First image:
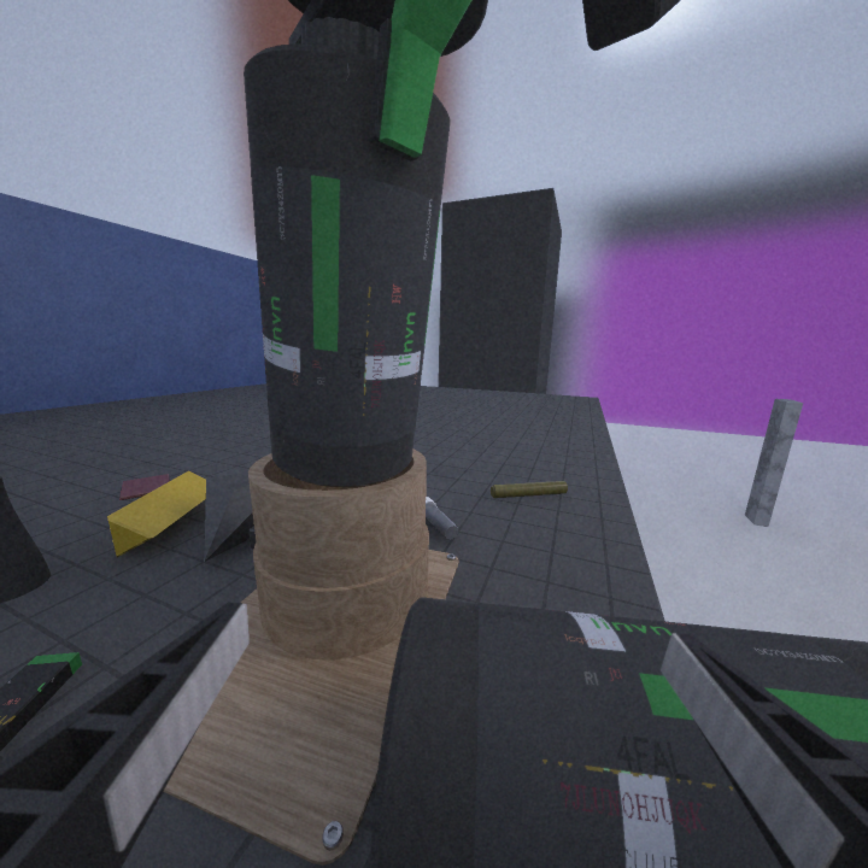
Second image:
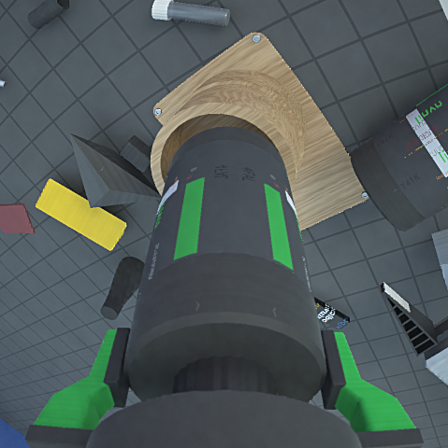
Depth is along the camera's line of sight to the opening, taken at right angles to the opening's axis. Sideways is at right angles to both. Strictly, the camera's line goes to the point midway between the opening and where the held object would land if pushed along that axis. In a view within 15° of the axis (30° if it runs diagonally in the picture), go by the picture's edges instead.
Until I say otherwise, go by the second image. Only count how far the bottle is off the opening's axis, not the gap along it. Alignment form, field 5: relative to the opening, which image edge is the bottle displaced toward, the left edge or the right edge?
Right edge

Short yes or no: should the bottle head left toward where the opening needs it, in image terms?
Yes

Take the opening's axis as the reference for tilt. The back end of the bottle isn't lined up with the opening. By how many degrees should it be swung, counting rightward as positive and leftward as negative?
-11°

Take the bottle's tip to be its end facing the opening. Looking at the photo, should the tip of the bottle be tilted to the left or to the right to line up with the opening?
To the right.

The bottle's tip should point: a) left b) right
b
